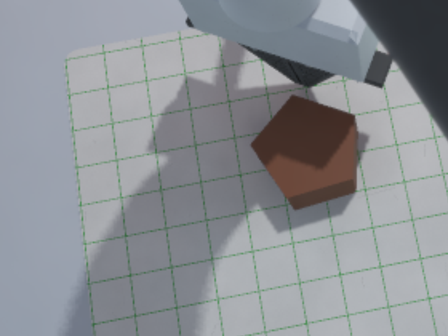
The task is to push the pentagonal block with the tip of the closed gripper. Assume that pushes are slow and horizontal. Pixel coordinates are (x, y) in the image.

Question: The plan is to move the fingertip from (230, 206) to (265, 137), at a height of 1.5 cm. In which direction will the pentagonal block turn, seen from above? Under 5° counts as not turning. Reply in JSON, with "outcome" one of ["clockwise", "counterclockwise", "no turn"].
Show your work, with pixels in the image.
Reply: In the image, it goes mostly up.
The center of mass is at (310, 153).
The push's line passes left of the center of mass.
Pushing up, left of the center of mass, turns it clockwise.
Answer: {"outcome": "clockwise"}
